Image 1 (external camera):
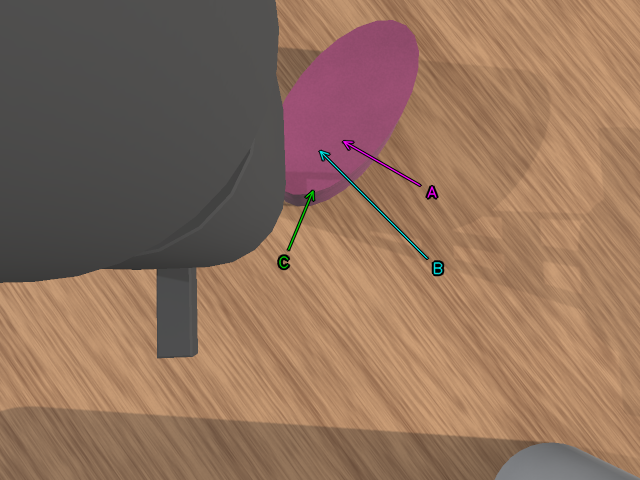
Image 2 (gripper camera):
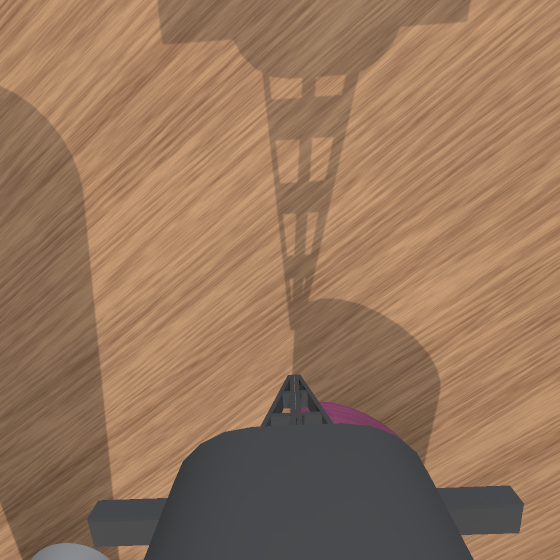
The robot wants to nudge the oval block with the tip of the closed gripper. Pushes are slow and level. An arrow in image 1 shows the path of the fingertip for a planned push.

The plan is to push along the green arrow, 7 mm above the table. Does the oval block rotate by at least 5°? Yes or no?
No
